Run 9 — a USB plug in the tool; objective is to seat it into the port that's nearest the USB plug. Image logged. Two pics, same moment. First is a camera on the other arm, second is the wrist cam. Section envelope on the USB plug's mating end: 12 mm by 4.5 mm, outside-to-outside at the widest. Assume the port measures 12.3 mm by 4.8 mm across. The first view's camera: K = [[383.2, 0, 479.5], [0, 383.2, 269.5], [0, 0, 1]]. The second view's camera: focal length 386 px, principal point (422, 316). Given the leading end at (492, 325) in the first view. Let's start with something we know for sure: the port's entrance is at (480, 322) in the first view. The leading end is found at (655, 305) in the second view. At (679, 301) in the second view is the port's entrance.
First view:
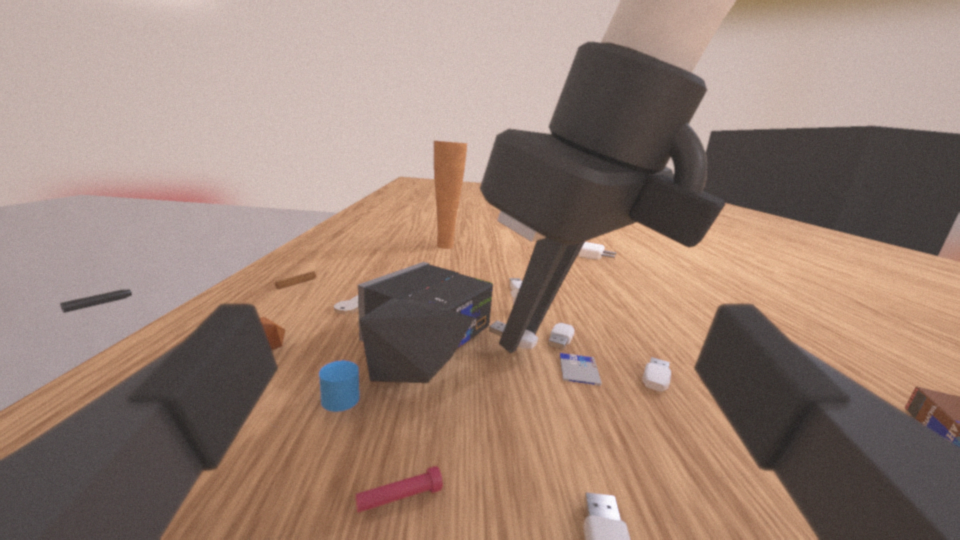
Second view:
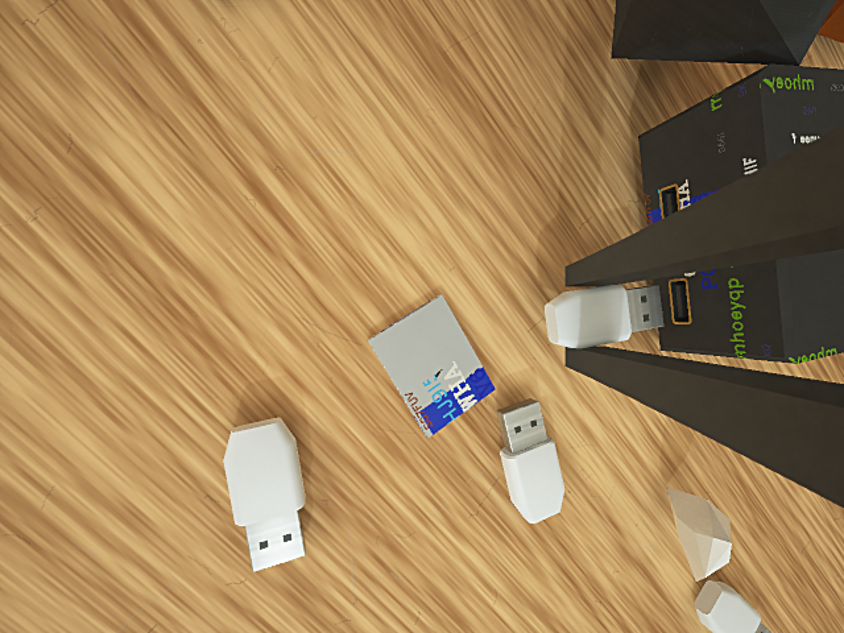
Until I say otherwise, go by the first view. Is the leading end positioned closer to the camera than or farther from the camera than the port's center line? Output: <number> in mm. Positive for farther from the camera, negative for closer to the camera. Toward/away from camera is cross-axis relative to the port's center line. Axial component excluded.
0
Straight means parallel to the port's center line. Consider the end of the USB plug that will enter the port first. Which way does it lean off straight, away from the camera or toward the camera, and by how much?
Toward the camera, 4°
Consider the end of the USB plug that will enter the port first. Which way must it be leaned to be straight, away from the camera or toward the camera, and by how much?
Away from the camera, 4°
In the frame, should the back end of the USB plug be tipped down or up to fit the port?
up
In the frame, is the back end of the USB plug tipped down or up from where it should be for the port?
down
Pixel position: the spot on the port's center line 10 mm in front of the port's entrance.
(492, 326)
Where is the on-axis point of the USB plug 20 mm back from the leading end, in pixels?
(517, 336)
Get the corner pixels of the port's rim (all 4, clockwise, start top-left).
(476, 322), (485, 316), (484, 322), (476, 328)
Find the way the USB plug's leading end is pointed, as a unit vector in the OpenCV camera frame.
[-0.86, -0.31, 0.41]
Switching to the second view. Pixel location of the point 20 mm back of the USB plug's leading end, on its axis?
(594, 316)
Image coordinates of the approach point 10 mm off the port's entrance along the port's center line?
(653, 305)
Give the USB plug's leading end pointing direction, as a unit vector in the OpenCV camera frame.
[0.97, -0.15, 0.19]
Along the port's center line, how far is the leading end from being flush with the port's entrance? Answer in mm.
10 mm
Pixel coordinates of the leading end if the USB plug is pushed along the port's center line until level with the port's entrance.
(682, 301)
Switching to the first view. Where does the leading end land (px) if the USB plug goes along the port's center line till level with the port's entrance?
(480, 321)
